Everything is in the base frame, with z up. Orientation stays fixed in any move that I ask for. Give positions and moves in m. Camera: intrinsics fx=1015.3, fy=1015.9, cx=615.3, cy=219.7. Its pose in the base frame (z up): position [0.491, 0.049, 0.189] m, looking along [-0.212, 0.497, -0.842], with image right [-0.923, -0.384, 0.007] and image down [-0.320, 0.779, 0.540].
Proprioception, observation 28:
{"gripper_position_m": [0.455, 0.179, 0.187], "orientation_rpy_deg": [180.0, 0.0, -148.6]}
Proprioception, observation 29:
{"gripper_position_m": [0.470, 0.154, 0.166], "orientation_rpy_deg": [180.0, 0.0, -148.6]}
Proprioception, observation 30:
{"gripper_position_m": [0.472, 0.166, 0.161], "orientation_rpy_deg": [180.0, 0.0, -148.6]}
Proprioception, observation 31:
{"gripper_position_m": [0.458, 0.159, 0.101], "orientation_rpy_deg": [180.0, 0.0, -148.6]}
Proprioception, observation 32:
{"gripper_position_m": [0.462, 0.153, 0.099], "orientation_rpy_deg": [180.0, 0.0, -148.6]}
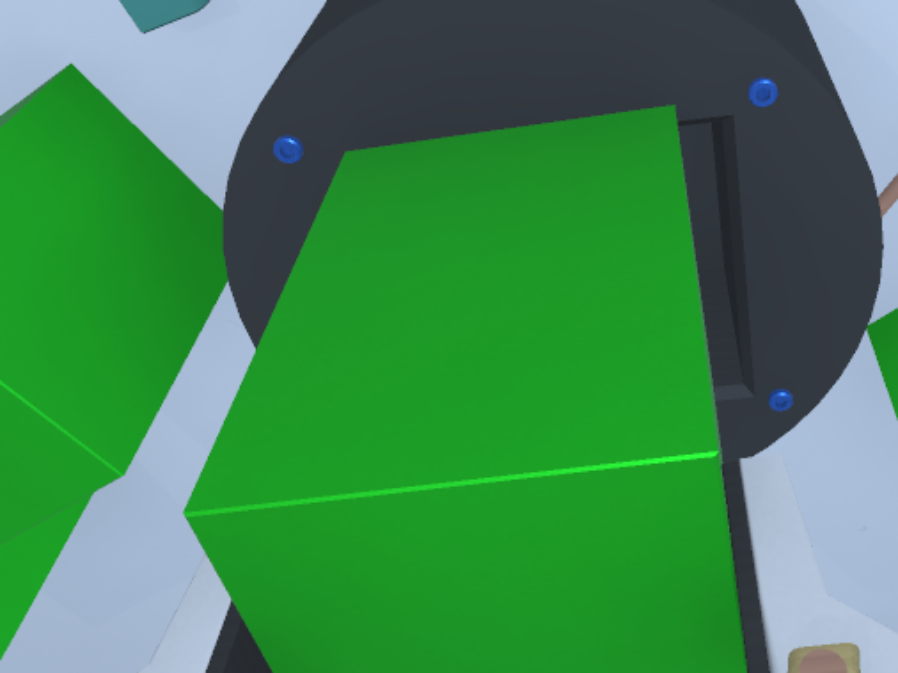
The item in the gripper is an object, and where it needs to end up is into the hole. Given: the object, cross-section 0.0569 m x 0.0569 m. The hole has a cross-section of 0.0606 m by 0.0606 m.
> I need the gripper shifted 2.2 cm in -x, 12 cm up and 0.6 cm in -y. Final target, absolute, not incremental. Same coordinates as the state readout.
[0.440, 0.147, 0.219]
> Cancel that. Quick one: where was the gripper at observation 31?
[0.458, 0.159, 0.101]
